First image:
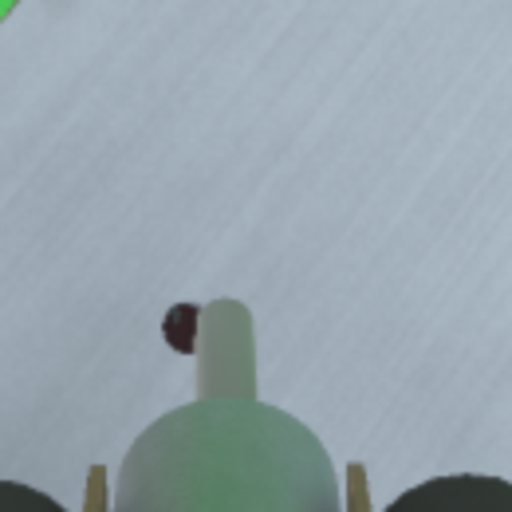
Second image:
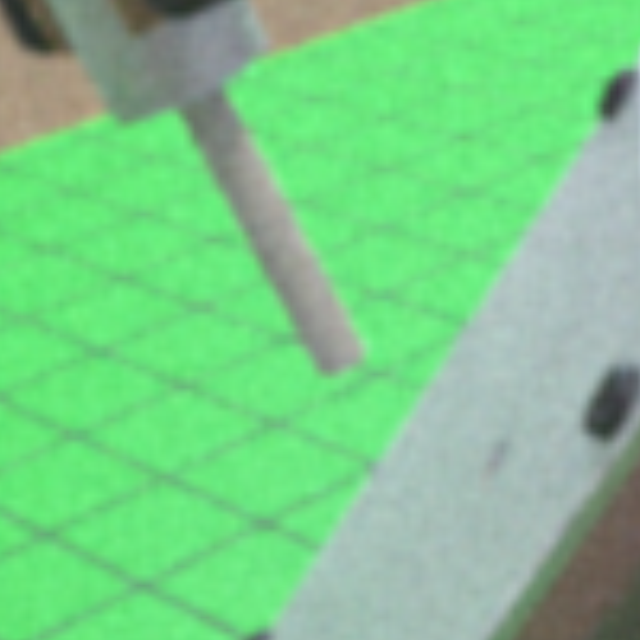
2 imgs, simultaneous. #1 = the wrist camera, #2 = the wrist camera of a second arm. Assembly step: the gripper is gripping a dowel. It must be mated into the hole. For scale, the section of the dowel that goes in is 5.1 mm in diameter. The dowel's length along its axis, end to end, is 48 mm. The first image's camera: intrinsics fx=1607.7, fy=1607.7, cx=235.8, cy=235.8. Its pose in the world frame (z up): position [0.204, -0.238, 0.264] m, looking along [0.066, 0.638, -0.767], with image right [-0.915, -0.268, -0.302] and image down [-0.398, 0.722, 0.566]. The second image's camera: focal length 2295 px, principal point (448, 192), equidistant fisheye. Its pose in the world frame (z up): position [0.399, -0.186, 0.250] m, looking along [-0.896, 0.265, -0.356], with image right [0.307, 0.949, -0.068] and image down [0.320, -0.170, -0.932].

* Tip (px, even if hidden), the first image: (225, 322)
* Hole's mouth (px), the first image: (188, 327)
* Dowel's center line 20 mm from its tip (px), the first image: (226, 429)
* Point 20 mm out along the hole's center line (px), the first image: (255, 313)
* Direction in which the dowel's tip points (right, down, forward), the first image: [-0.01, -0.36, 0.93]
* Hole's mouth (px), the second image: (494, 461)
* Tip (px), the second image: (344, 367)
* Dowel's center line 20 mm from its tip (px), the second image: (244, 180)
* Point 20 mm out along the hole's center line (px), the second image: (310, 360)
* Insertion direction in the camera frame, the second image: [0.86, 0.49, 0.12]
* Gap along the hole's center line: 17 mm
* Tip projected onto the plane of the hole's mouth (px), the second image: (502, 453)
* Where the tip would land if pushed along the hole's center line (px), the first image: (170, 333)

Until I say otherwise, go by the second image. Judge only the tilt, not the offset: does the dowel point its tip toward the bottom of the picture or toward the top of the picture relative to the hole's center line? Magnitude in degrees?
31° down

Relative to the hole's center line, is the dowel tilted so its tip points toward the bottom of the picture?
Yes

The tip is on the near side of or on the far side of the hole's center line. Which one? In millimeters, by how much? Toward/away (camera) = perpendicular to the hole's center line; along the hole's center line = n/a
2 mm to the near side

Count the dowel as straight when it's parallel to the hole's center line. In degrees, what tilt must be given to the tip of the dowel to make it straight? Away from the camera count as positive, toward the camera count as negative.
-11°

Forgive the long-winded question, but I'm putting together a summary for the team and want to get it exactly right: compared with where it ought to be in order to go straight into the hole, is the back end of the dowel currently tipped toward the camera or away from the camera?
Toward
